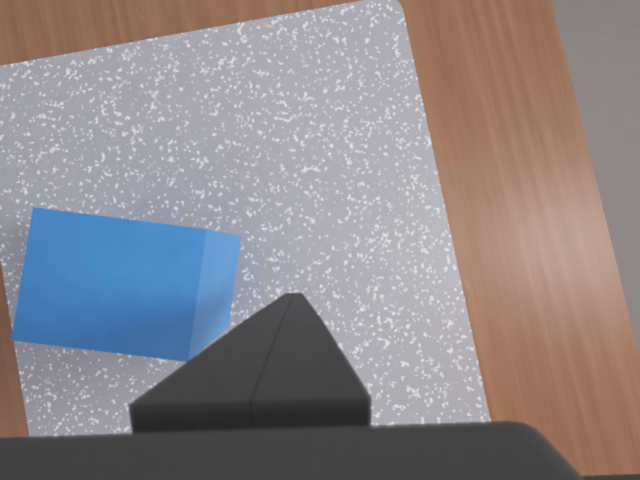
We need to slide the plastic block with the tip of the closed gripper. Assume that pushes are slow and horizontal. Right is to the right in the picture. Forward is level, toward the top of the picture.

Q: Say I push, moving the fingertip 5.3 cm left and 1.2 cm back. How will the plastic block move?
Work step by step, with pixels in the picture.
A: The push goes from (294, 303) to (175, 330).
In the picture, it goes mostly left.
The center of mass is at (149, 277). Projected to the push's height, it's at (123, 281).
The push's line passes below the center of mass.
Pushing left, below the center of mass, turns it clockwise.
Answer: It slides, and turns clockwise by about 10° (seen from above).

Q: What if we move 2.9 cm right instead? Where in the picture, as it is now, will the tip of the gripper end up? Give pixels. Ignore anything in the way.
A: (358, 303)

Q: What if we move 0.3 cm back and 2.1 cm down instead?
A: (297, 301)

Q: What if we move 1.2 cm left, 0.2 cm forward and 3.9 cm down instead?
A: (278, 289)

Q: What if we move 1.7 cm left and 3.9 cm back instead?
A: (255, 392)

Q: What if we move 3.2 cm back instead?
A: (294, 376)

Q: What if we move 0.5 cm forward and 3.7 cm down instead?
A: (298, 283)
